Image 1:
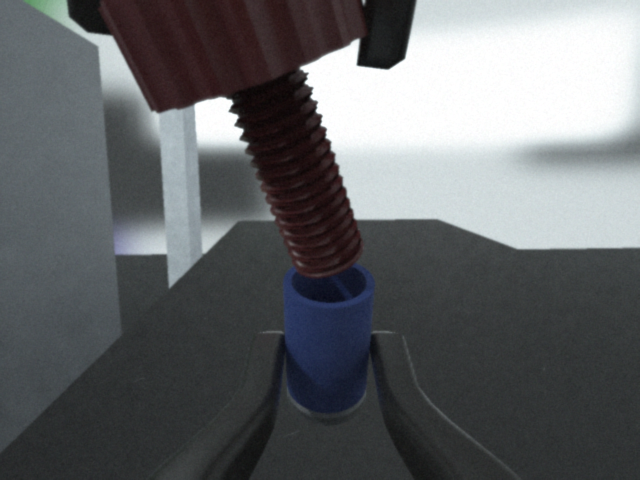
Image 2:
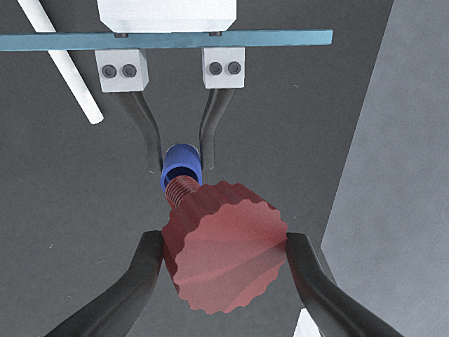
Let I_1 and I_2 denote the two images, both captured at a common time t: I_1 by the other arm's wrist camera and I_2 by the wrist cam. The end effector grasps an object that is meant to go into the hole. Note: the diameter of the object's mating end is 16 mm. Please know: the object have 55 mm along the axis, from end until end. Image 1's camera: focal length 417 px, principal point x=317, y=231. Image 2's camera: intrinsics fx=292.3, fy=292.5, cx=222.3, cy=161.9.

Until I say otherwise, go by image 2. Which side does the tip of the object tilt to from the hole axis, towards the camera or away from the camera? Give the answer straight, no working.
away
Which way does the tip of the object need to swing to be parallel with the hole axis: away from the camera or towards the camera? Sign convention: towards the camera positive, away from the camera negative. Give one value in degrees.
+5
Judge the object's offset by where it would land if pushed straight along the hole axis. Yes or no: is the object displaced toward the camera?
No
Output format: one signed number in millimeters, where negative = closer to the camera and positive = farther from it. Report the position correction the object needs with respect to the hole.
-2.0
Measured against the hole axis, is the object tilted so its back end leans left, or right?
right
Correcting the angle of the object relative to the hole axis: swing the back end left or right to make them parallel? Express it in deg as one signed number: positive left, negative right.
+18
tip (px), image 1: x=329, y=256
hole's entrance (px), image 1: x=328, y=280
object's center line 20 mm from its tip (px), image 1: x=298, y=173
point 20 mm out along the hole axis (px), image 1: x=331, y=193
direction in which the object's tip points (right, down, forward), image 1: [0.31, 0.83, 0.47]
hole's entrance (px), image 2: x=181, y=182
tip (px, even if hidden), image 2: x=181, y=190
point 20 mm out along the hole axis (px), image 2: x=180, y=203
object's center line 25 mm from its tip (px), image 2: x=200, y=214
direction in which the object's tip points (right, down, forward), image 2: [-0.42, -0.28, 0.86]
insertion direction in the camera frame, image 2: [-0.11, -0.37, 0.92]
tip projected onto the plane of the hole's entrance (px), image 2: x=181, y=186
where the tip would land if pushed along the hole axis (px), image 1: x=329, y=275
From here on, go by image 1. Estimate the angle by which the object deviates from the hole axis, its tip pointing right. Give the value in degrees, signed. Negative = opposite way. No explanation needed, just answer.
+18
